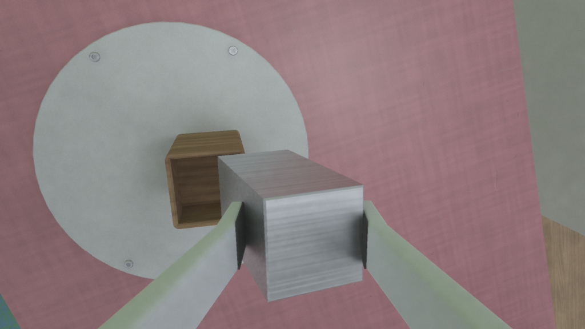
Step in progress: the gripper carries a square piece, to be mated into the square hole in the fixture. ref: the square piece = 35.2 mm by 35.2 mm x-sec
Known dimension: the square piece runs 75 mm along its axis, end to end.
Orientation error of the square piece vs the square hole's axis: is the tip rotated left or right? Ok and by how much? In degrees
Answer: Left, 11.0 degrees

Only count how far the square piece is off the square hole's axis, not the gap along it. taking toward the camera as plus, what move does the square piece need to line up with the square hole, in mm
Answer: -4.0 mm

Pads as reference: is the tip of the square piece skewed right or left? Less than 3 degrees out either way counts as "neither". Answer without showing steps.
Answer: Left

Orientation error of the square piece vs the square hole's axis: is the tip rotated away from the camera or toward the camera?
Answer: Away

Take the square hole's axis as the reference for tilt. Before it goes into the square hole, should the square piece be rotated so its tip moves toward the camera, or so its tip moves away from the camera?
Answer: It should be rotated so its tip moves toward the camera.
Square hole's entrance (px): (209, 189)
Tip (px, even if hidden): (255, 187)
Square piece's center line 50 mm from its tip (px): (290, 219)
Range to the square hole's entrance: 22.4 cm
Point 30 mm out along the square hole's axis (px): (207, 209)
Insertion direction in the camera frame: [-0.18, -0.24, 0.95]
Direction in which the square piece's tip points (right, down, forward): [-0.36, -0.19, 0.91]
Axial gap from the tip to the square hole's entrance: 17.5 mm
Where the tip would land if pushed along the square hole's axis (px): (252, 177)
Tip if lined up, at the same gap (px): (208, 200)
